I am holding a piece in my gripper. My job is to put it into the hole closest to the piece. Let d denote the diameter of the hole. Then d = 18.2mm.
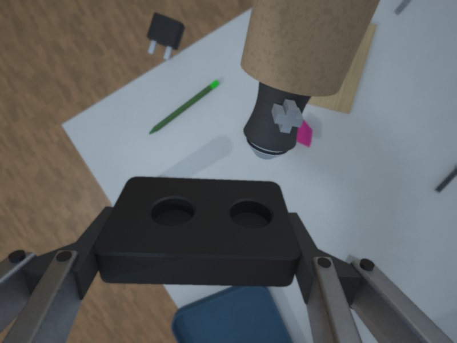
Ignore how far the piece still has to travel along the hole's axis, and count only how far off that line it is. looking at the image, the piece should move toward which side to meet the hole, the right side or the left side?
the left side
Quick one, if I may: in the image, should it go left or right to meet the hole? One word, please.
left
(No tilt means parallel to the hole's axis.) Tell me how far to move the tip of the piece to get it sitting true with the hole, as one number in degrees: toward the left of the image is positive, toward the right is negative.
-8°
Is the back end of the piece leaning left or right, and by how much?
Right, 8°
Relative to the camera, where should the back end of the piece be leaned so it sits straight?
Away from the camera
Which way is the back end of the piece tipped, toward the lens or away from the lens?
Toward the lens
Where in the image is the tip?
(264, 152)
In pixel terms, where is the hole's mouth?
(250, 212)
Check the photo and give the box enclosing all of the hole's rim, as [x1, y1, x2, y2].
[230, 199, 271, 226]
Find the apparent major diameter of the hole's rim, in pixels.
42 px
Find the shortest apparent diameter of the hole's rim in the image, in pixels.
27 px
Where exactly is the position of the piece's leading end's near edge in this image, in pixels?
(263, 158)
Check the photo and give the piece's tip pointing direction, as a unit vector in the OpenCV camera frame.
[-0.18, 0.77, 0.62]
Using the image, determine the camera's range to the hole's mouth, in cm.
12.3 cm
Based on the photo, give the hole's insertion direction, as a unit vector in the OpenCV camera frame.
[-0.05, 0.85, 0.52]
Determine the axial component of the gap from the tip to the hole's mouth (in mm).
29.8 mm
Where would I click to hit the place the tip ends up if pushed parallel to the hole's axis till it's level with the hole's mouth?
(255, 214)
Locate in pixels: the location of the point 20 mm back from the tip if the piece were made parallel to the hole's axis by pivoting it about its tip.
(271, 100)
